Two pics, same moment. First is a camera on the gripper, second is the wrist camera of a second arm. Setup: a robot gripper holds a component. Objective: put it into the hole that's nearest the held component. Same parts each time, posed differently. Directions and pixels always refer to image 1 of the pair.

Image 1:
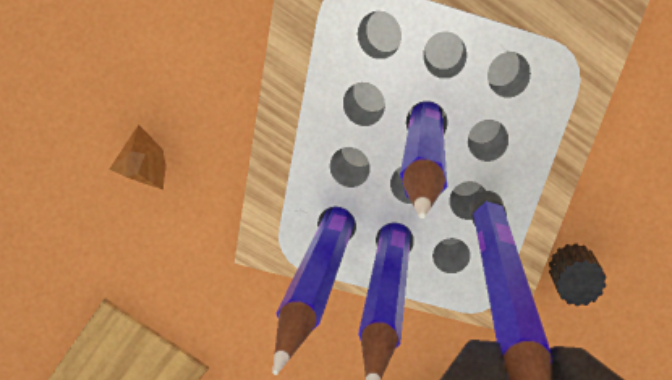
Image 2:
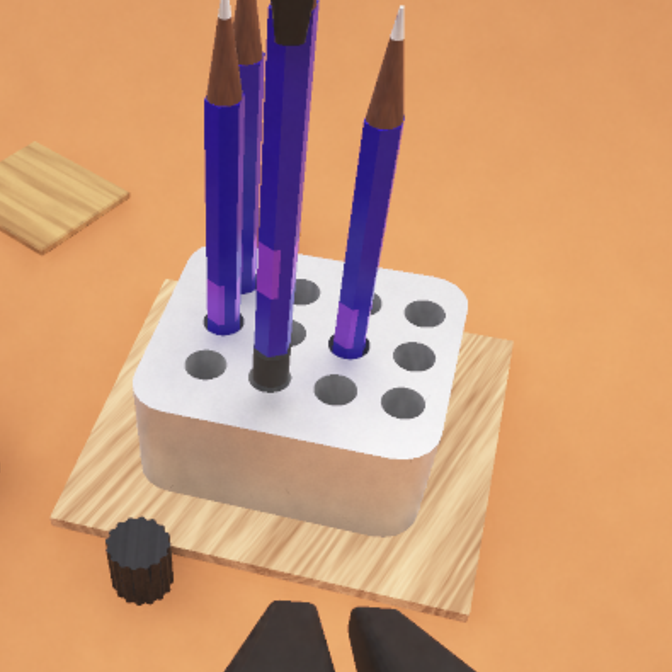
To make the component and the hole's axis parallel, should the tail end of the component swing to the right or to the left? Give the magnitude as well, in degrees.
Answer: 0.0 deg
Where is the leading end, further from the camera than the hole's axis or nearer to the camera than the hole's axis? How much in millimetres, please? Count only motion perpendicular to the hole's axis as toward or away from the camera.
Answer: 1.3 mm further

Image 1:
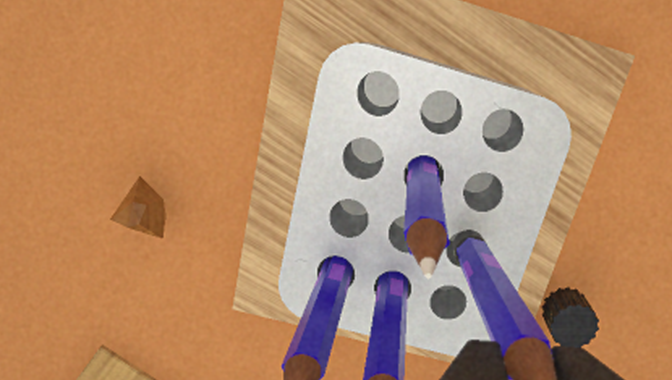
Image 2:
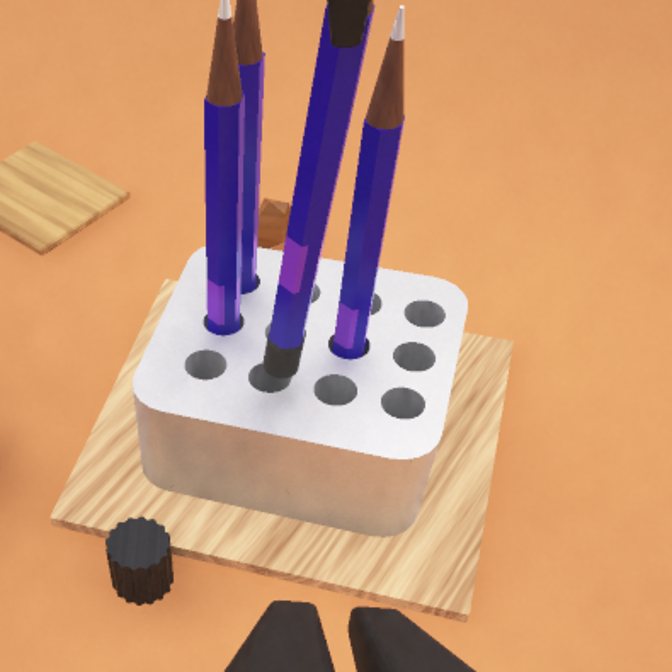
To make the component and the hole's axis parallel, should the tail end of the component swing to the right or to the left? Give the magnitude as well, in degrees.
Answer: 3.2 deg left
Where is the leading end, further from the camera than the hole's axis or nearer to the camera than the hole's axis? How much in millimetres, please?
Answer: 2.3 mm nearer
